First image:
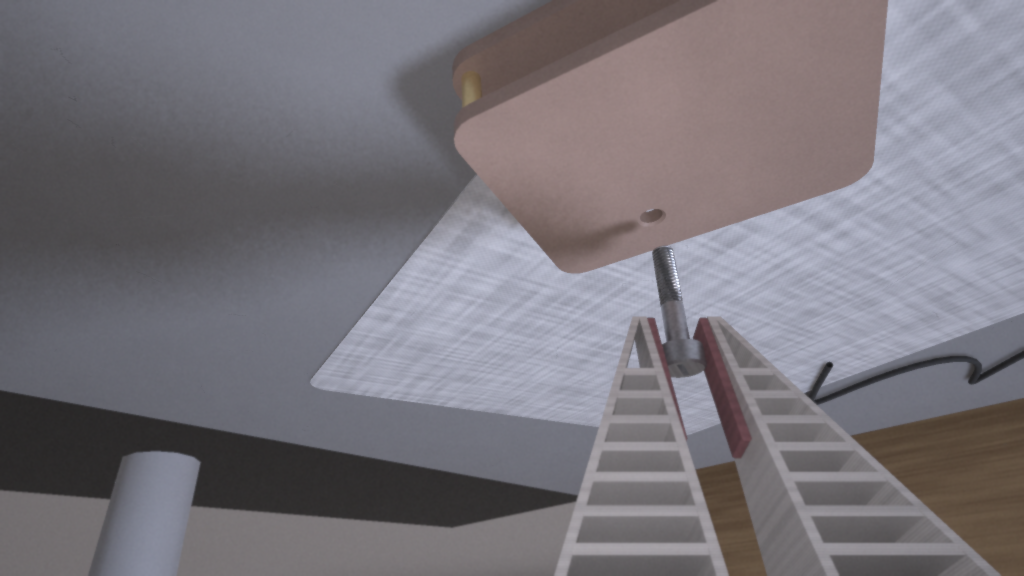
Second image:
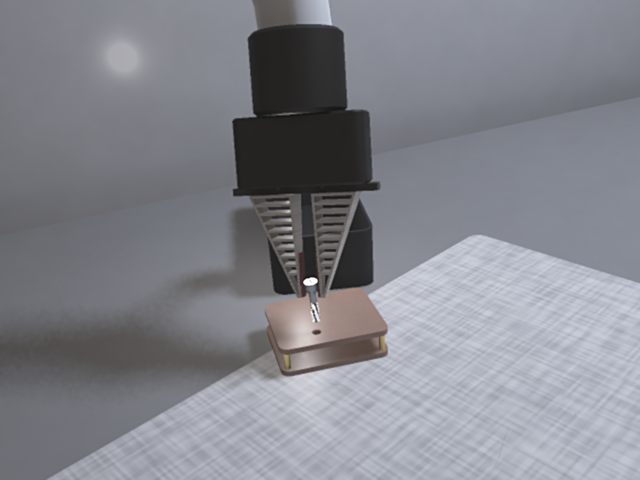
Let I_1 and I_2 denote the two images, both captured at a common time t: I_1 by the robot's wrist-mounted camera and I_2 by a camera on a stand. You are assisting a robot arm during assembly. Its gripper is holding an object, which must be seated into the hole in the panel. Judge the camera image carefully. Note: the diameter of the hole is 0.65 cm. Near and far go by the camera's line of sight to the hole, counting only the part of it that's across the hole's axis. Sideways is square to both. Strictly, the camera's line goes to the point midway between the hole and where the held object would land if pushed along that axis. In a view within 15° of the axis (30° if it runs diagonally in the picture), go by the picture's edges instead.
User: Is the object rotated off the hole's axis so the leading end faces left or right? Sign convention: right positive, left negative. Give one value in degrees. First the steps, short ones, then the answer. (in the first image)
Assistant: Leading end at [662, 251]
30 mm back along its center line: [679, 349]
If it were straight, that would be at [688, 348]
The difference has a component of 8.6 px left
At about 4.13 px/mm, that's 8.6 / 4.13 = 2.1 mm
Its back end leans asin(2.1 / 30) = 4° that way, so its leading end points right
So: 4
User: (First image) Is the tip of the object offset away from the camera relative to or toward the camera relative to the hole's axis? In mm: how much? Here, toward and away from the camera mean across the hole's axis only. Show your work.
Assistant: The first image: leading end at [662, 251], hole at [651, 217]
The second image: leading end at [316, 320], hole at [316, 332]
Let g be the gap along the axis, d the offset away from the first image's camera, and s the offset to the right in the first image
s ≈ 0.6 mm
In the first image it looks 9.7 mm out along the axis: 0.81 g + 0.58 d = 9.7
In the second image it looks 9.1 mm out along the axis: 0.84 g - 0.54 d + 0.06 s = 9.1
Solving: g = 11.4 mm, d = 0.9 mm
So: away, 0.9 mm
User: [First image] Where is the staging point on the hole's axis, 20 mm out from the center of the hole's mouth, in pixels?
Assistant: [666, 276]
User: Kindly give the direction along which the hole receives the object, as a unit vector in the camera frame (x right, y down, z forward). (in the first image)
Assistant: [-0.07, -0.85, 0.52]
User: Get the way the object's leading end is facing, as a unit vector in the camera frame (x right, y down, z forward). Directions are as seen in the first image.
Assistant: [0.00, -0.86, 0.52]
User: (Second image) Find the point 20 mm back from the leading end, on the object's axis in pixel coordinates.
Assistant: [313, 298]
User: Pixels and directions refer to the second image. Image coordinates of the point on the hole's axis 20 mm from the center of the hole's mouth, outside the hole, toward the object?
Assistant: [315, 310]
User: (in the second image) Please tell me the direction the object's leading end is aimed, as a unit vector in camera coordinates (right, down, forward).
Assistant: [0.13, 0.90, 0.41]
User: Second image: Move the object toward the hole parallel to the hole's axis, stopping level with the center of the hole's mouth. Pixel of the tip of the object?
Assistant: [317, 332]
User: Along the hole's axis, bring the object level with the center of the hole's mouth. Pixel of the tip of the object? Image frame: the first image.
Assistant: [654, 219]
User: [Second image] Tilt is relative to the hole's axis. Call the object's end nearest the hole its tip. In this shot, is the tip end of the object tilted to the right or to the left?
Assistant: It's tilted to the right.
